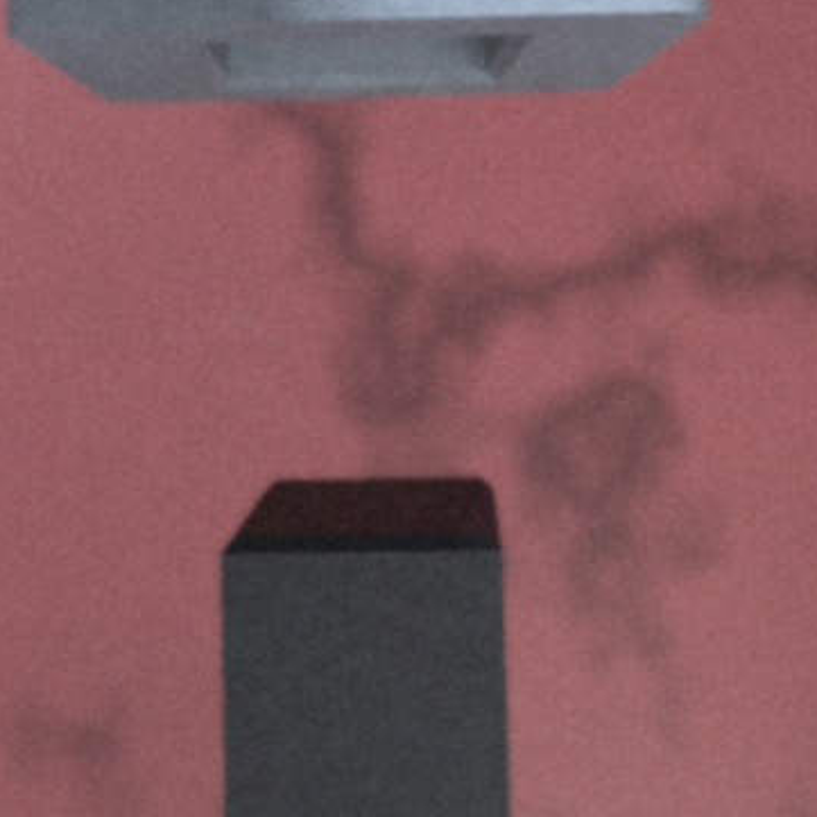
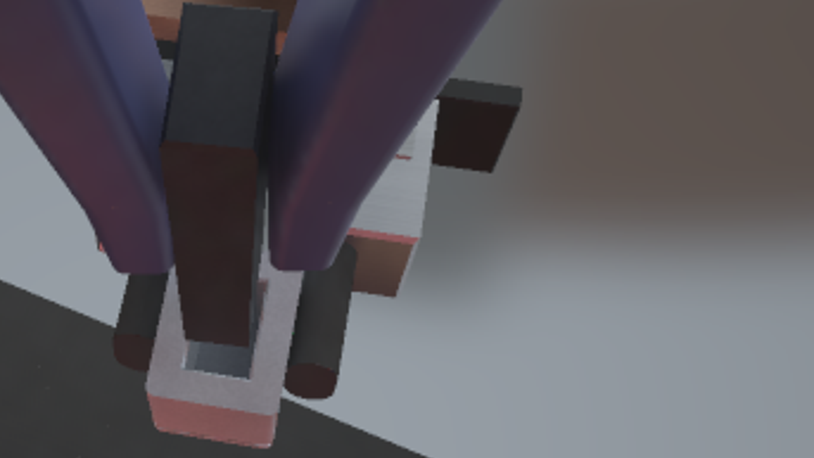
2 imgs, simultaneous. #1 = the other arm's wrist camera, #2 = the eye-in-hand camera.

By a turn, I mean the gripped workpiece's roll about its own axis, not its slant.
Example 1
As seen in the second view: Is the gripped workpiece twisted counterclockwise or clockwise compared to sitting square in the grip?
Clockwise
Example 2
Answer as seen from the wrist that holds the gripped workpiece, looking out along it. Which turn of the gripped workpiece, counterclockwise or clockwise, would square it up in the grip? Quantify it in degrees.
Counterclockwise, 8°
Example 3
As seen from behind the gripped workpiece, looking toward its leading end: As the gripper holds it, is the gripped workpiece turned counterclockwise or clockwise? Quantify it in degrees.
Clockwise, 8°
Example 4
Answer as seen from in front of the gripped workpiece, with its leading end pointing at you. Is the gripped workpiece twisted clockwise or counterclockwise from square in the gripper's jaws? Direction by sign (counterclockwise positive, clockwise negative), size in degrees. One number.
8
